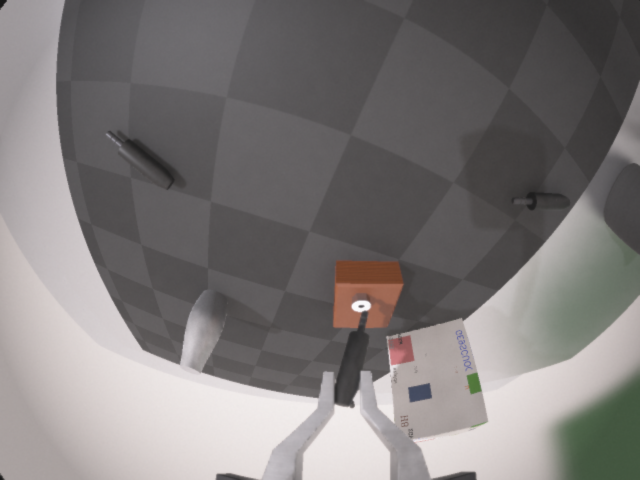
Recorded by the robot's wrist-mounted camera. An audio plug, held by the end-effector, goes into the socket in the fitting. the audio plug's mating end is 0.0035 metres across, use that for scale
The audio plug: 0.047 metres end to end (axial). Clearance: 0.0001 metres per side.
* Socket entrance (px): (361, 306)
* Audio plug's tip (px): (365, 311)
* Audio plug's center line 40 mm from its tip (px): (345, 388)
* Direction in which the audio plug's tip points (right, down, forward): [0.28, -0.64, 0.72]
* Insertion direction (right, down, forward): [0.04, -0.65, 0.76]
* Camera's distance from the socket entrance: 13.0 cm
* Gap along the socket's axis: 6 mm
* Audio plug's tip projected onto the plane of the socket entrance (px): (364, 301)

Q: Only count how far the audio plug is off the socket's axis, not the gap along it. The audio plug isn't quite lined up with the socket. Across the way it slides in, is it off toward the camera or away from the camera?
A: toward

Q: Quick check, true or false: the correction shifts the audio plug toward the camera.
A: False

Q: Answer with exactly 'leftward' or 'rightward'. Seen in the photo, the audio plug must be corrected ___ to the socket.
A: leftward
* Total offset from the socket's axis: 4 mm
